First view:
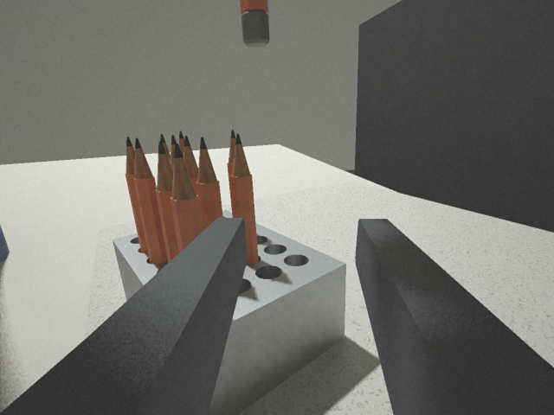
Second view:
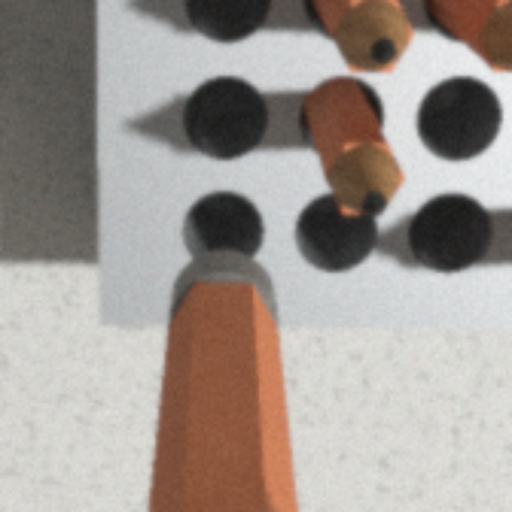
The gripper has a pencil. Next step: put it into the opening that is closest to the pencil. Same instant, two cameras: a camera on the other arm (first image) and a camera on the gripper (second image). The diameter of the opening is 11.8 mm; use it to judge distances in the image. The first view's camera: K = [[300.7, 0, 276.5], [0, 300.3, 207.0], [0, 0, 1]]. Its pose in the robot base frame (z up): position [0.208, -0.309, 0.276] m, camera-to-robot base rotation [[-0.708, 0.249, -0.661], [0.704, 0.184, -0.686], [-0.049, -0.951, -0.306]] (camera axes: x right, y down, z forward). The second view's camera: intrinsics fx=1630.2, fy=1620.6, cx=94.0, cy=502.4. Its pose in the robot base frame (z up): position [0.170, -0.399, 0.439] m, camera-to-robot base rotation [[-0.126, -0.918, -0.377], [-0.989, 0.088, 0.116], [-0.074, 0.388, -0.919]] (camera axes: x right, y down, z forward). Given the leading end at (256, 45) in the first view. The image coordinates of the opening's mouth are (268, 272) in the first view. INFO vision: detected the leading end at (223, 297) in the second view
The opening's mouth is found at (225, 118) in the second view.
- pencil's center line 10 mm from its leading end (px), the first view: (254, 11)
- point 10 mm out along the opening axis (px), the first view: (267, 251)
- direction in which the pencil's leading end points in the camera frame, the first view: [0.05, 0.95, 0.31]
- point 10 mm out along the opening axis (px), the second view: (225, 131)
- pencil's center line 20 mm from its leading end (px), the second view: (223, 367)
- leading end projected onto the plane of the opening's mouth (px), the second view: (223, 125)
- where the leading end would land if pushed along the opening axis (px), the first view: (270, 271)
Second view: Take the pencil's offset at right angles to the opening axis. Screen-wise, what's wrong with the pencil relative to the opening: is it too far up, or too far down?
It's too far down on the screen.
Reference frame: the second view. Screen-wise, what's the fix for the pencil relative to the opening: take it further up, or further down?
Take it further up on the screen.
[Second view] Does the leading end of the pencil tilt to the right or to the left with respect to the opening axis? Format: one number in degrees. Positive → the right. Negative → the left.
0
